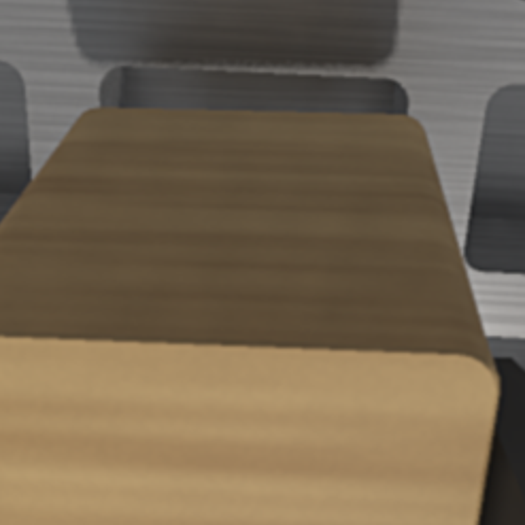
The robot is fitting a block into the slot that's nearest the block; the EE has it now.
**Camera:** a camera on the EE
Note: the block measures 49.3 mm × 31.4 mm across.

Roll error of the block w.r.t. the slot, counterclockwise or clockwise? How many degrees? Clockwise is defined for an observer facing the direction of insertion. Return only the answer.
1.4° counterclockwise

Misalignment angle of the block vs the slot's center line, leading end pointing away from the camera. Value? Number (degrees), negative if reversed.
0.0

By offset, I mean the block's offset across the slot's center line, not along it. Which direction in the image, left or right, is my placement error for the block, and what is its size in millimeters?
Right, 0.8 mm

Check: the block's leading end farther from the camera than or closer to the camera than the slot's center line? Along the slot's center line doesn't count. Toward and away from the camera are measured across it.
closer

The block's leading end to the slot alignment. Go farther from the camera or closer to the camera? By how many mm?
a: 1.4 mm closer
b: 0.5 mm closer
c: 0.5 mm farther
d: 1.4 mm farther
d

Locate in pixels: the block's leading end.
(247, 218)

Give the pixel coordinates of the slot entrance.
(250, 170)

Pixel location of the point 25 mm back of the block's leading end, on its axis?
(235, 290)

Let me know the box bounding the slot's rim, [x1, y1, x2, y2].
[97, 64, 412, 267]

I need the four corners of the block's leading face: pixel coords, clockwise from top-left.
(72, 106), (429, 114), (407, 321), (88, 309)

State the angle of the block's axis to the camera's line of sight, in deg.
21.2

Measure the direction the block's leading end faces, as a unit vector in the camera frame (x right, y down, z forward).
[0.08, -0.52, 0.85]

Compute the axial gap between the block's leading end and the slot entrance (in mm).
25.3

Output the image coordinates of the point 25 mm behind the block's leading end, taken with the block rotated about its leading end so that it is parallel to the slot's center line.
(236, 290)

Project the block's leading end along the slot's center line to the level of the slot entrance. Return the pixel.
(256, 163)
